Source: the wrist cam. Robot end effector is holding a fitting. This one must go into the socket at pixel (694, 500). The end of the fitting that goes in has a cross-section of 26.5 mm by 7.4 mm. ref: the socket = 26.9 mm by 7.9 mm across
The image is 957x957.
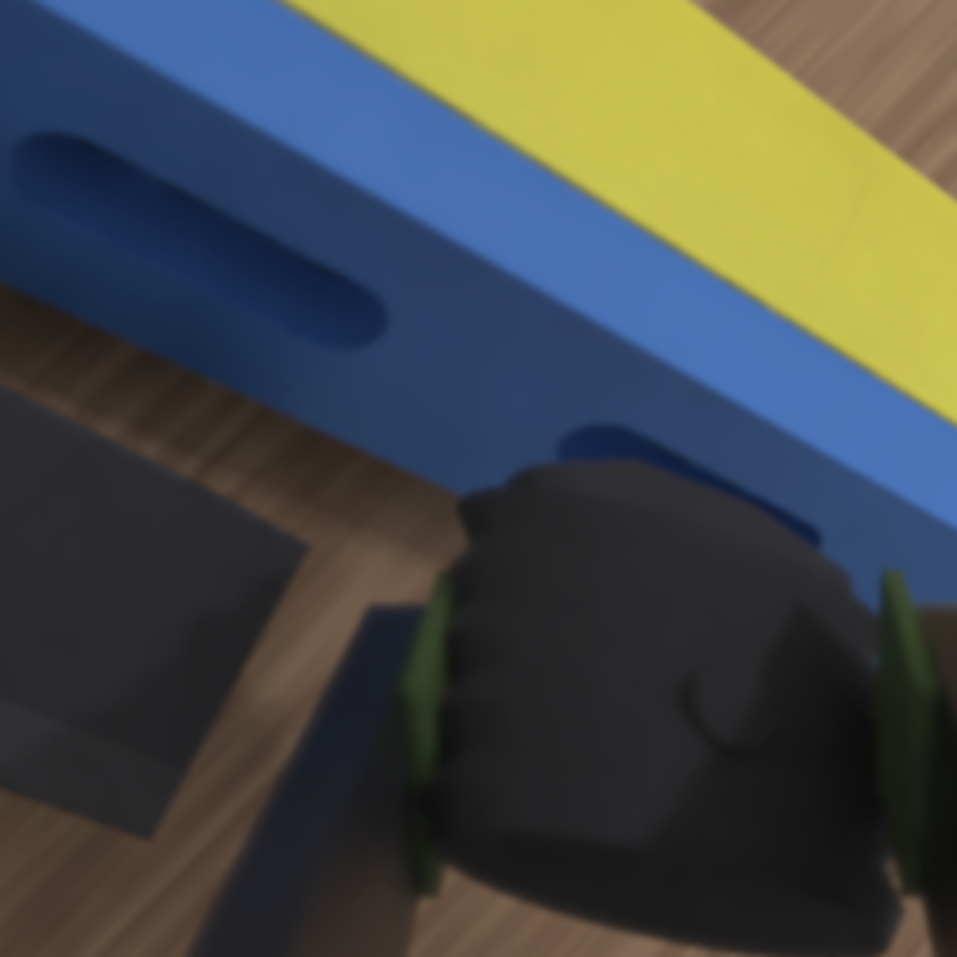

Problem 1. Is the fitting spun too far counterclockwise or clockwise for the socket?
Counterclockwise
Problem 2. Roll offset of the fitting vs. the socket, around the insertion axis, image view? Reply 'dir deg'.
ccw 11
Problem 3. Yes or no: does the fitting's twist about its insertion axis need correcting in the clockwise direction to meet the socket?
Yes
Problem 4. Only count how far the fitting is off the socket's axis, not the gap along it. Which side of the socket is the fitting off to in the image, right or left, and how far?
Left, 0.7 mm
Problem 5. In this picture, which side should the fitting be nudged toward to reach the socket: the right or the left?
It should be nudged toward the right.
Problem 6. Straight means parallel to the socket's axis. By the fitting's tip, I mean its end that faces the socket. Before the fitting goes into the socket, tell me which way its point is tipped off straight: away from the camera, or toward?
Away
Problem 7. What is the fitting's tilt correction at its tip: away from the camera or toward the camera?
The tip needs 3° toward the camera.
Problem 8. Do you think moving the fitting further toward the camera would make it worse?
Yes
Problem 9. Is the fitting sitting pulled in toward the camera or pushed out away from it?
Pulled in toward the camera, 16.8 mm.
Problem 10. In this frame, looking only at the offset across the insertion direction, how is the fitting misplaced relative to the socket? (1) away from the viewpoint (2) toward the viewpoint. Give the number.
2
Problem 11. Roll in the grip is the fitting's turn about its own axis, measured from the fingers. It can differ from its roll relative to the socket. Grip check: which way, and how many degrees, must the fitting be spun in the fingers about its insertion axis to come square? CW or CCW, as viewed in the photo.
CCW 30°
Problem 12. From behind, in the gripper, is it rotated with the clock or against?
with
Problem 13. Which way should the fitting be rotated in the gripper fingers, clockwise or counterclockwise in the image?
Counterclockwise
